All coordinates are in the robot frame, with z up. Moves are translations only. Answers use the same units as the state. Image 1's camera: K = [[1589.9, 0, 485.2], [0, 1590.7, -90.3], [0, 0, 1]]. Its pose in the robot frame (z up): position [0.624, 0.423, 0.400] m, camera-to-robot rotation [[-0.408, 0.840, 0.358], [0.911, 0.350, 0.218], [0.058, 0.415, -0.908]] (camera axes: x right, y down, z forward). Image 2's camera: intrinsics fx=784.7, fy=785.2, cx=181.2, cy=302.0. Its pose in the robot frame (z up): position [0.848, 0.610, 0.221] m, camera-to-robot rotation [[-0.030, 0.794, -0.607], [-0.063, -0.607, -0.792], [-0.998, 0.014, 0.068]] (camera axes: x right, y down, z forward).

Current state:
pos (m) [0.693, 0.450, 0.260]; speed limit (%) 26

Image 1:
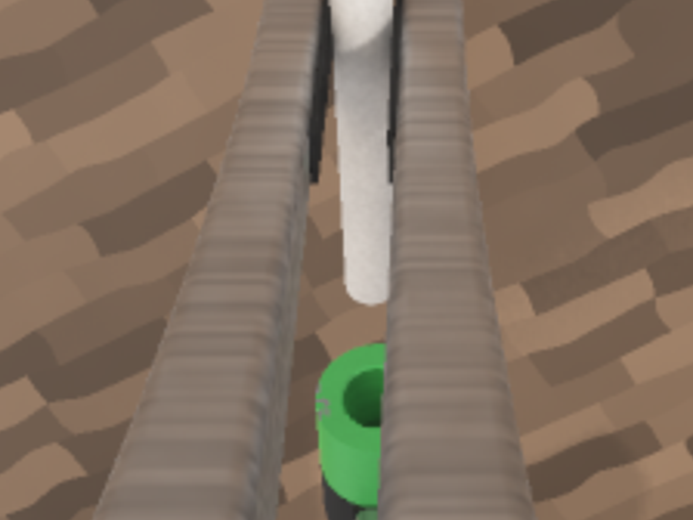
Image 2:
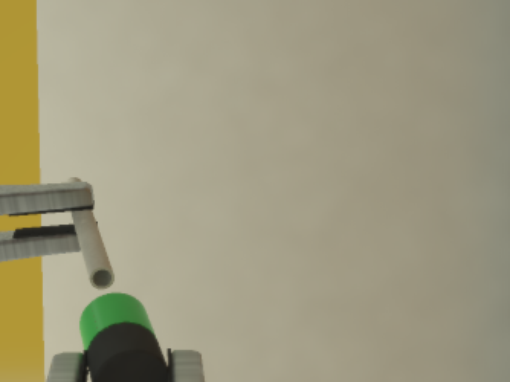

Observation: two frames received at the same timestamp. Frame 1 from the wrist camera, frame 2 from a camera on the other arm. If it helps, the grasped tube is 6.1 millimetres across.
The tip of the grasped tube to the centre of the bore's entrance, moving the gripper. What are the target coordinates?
[0.713, 0.459, 0.254]
